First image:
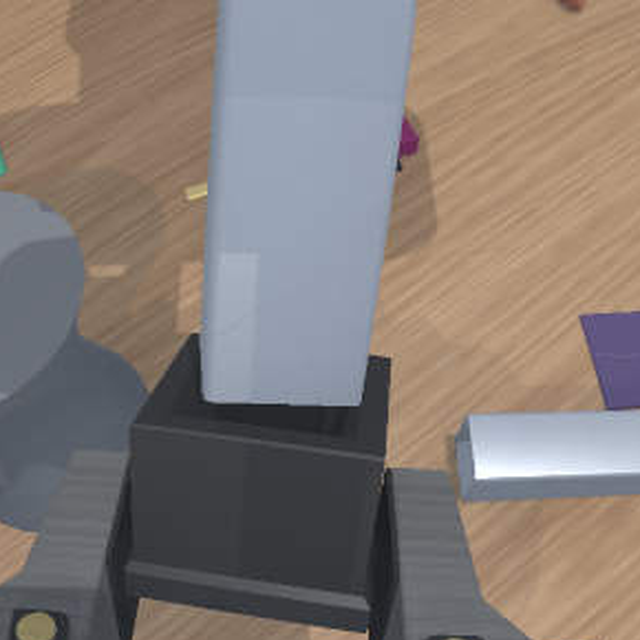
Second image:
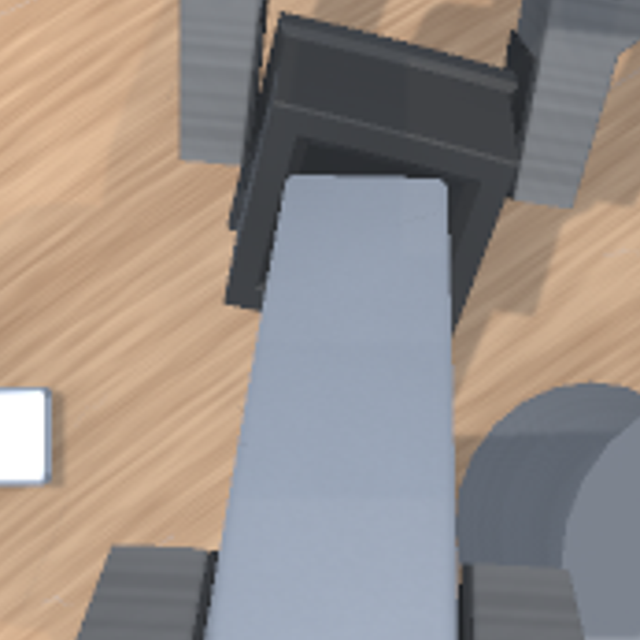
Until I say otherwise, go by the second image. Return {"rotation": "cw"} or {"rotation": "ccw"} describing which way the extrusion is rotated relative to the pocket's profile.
{"rotation": "ccw"}

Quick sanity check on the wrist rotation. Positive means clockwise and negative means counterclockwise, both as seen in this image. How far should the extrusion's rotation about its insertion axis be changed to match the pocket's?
15°

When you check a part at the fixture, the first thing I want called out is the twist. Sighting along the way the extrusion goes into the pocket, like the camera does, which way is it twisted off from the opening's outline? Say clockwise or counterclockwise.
counterclockwise

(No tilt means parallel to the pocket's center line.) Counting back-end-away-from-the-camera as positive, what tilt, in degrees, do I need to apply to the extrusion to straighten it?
2 degrees

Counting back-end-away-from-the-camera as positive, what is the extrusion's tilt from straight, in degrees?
-2 degrees

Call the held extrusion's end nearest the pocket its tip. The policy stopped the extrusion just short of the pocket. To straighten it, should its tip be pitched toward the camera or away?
Its tip should be pitched toward the camera.
